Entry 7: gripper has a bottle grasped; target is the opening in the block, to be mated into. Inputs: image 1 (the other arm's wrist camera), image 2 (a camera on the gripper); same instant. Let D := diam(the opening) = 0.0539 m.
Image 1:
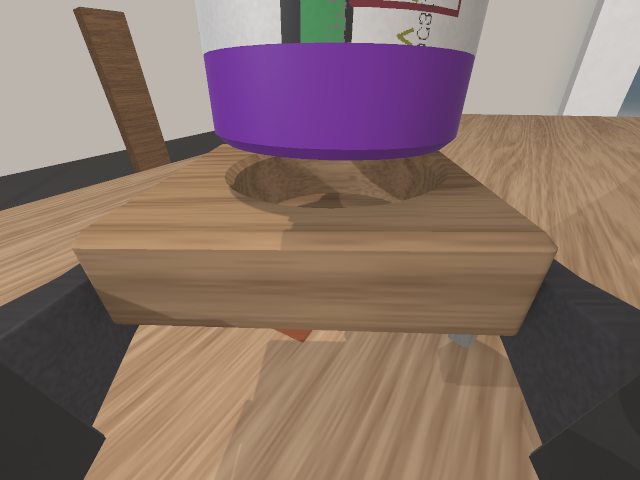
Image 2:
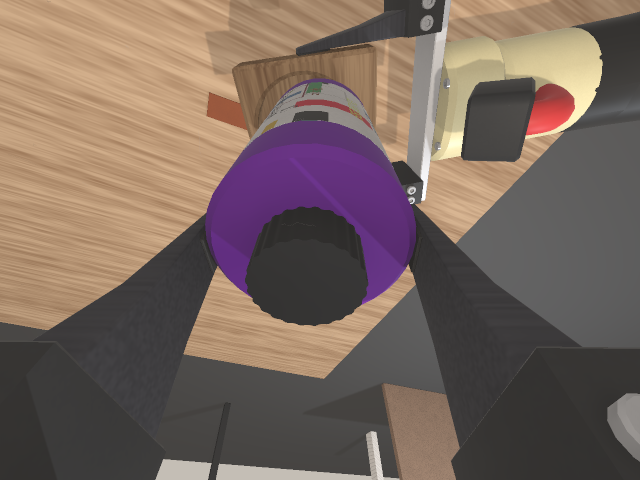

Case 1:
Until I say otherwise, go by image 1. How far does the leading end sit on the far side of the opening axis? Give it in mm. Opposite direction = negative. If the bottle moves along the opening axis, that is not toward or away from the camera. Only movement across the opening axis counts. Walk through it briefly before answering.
Image 1: leading end at (332, 137), opening at (333, 164)
Image 2: leading end at (319, 133), opening at (305, 130)
Let g be the gap along the axis, d the offset away from image 1's camera, and s the offset to the right in image 1
s ≈ -0.1 mm
In image 1 it looks 6.1 mm out along the axis: 0.96 g + 0.27 d = 6.1
In image 2 it looks 7.6 mm across the axis (right is positive): -0.98 d - 0.2 s = 7.6
Solving: g = 8.5 mm, d = -7.7 mm
Answer: -7.7
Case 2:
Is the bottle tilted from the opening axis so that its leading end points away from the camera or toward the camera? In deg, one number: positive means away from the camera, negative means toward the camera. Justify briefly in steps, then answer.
If it were straight, the bottle would be seen about 79° from end-on
It's seen about 82° from end-on
Its rear end leans 82 - 79 = 3° away from the camera, so its leading end points toward the camera
Answer: -3
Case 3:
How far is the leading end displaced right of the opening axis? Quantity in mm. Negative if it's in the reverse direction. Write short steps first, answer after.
Leading end at (332, 137), opening at (333, 164)
Gap along the axis ≈ 8.5 mm
Pushed straight in, it lands at (332, 173)
Its miss has a component of 0.5 px left
Scale that way ≈ 3.82 px/mm
Offset = 0.5 / 3.82 = 0.1 mm
Answer: -0.1
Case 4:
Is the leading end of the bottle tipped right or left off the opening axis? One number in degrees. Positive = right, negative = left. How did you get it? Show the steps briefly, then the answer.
Leading end at (332, 137)
20 mm back along its center line: (336, 33)
If it were straight, that would be at (332, 32)
The difference has a component of 4.5 px right
At about 5.02 px/mm, that's 4.5 / 5.02 = 0.9 mm
Its rear end leans asin(0.9 / 20) = 3° that way, so its leading end points left
Answer: -3
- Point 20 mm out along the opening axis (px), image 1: (333, 80)
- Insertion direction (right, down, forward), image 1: [0.04, 0.86, 0.51]
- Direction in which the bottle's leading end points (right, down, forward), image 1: [-0.01, 0.88, 0.47]
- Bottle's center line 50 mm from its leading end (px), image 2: (316, 170)
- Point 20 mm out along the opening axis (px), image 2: (305, 142)
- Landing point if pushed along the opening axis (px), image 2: (319, 128)
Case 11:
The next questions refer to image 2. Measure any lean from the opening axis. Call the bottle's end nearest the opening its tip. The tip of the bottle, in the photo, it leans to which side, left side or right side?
right
